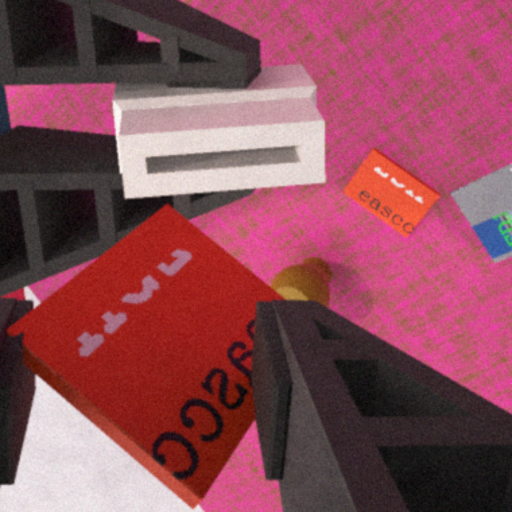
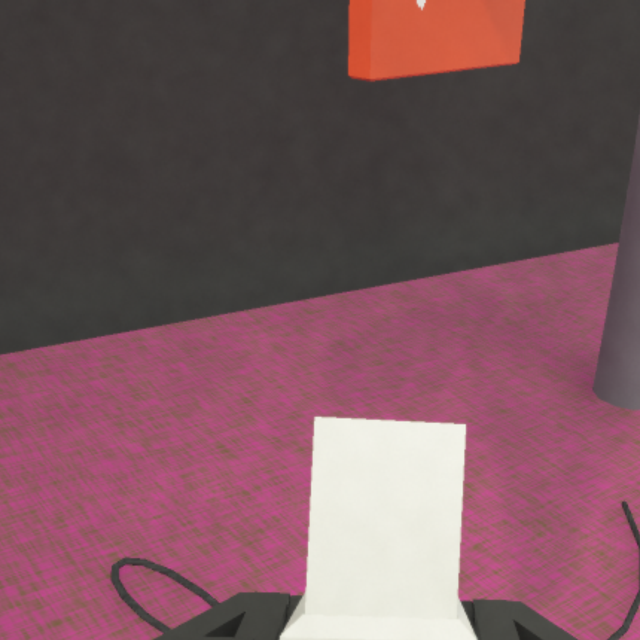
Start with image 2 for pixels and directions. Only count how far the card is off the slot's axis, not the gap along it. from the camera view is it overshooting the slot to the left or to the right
to the right
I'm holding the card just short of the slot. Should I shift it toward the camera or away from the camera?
I should shift it away from the camera.
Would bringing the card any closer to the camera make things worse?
Yes
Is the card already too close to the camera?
Yes
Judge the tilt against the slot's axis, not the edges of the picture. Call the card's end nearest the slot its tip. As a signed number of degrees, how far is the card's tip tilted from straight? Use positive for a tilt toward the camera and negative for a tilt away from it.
-29°
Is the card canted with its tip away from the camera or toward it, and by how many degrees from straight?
Tip away from the camera, 29°
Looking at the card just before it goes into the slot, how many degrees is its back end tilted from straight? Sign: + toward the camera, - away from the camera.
+29°
